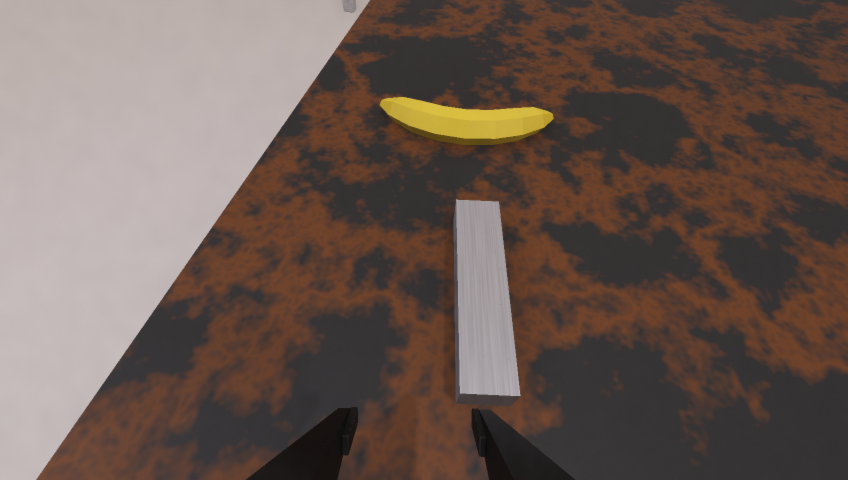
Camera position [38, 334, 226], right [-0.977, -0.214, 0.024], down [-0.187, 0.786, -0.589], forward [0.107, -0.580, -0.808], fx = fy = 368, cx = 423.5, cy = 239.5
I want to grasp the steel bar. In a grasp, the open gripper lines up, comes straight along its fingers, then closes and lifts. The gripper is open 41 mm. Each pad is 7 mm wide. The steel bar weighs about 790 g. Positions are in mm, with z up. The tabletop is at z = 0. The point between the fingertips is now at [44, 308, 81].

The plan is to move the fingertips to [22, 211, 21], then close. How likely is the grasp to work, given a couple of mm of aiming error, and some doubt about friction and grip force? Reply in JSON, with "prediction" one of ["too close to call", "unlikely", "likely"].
{"prediction": "likely"}
